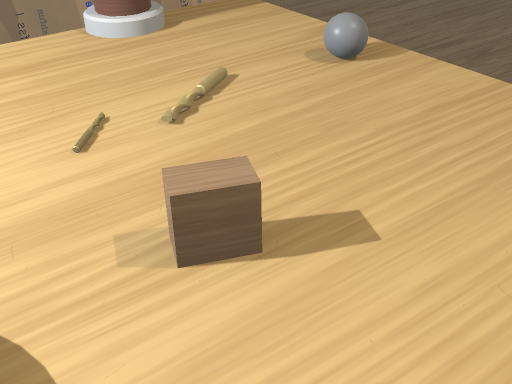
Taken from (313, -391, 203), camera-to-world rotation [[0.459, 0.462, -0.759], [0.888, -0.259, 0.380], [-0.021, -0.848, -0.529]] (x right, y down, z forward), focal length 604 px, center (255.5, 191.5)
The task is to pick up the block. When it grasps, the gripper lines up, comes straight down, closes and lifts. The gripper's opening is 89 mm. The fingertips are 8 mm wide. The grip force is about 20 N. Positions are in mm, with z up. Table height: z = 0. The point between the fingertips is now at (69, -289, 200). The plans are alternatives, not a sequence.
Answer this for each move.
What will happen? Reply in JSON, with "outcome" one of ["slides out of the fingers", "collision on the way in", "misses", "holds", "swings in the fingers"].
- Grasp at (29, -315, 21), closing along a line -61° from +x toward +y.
{"outcome": "misses"}
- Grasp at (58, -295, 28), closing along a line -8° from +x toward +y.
{"outcome": "holds"}
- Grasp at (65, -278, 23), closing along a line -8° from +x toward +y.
{"outcome": "holds"}
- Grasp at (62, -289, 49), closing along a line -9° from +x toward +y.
{"outcome": "misses"}
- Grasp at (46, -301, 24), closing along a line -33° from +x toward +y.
{"outcome": "holds"}
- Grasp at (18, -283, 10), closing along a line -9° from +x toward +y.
{"outcome": "collision on the way in"}
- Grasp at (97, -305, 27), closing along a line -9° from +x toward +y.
{"outcome": "collision on the way in"}
